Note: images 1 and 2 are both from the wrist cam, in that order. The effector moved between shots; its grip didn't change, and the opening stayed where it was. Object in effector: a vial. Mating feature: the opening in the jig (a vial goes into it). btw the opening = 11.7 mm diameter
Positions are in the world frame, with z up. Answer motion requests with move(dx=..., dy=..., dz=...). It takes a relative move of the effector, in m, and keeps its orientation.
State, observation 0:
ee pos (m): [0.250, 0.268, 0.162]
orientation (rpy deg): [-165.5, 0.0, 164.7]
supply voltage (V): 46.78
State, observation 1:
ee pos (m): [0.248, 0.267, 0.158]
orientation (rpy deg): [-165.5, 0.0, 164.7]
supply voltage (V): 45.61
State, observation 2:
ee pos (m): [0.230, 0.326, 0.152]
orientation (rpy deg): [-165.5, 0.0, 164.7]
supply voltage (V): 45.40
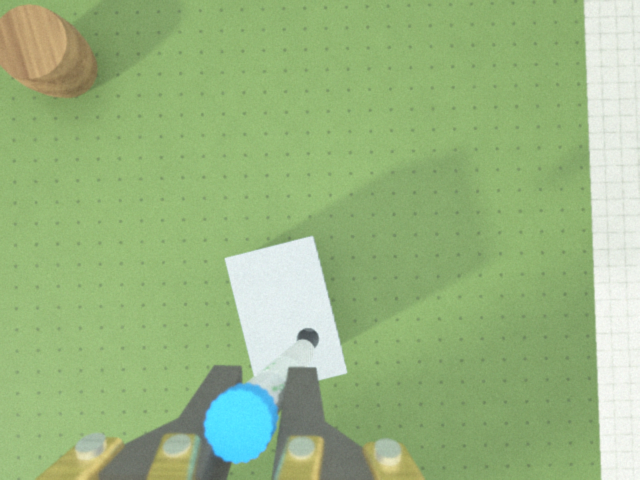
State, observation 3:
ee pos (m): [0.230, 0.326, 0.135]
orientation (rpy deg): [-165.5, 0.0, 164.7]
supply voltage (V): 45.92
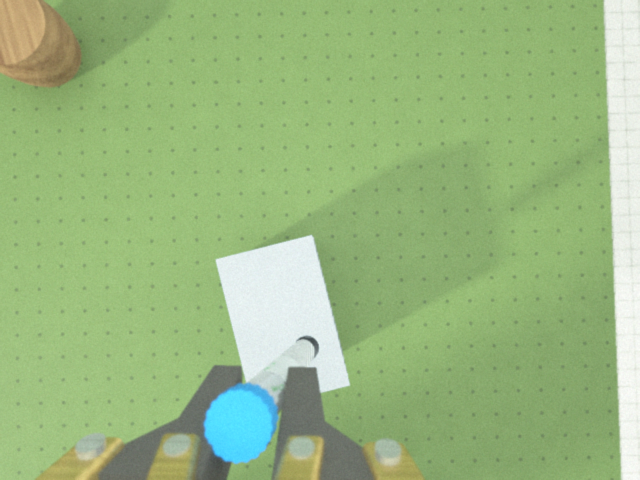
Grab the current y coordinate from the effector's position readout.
0.326
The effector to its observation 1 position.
move(dx=0.018, dy=-0.059, dz=0.023)
